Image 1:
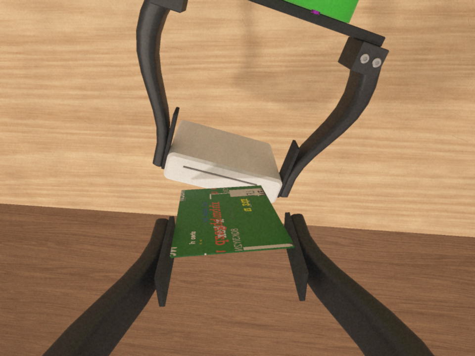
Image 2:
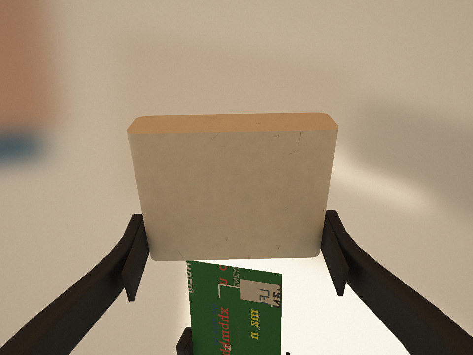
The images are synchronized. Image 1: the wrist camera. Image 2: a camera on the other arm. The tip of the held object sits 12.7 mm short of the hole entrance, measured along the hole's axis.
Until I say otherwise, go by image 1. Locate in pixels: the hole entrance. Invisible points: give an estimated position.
(220, 176)
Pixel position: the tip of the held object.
(221, 188)
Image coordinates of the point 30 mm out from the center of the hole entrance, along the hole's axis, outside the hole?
(220, 199)
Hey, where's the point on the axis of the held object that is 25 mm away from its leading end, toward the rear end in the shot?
(224, 201)
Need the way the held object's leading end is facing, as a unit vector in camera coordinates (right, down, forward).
[-0.11, -0.29, 0.95]
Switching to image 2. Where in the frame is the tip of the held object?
(232, 266)
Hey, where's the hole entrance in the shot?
(229, 251)
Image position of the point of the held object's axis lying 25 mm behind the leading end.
(233, 306)
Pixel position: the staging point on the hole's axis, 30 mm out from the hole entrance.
(230, 292)
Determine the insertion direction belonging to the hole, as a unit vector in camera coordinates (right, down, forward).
[-0.01, -0.87, -0.49]
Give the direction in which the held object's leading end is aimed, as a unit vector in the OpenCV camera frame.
[-0.02, -0.96, -0.28]
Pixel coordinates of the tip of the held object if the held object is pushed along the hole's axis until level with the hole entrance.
(231, 248)
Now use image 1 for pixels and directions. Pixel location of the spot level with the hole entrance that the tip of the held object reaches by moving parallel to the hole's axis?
(221, 178)
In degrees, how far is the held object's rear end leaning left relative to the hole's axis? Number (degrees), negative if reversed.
-4
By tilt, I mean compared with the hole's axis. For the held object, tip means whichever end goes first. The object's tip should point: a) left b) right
b
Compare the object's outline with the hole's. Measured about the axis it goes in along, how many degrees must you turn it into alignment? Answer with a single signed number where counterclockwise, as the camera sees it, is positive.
-18 degrees
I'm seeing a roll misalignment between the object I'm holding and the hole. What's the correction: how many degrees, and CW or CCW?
18° CW
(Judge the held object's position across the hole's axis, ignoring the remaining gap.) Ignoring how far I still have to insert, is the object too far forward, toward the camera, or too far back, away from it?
It's too far back.
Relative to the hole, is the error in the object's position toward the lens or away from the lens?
Away from the lens
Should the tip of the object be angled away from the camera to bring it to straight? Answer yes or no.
no
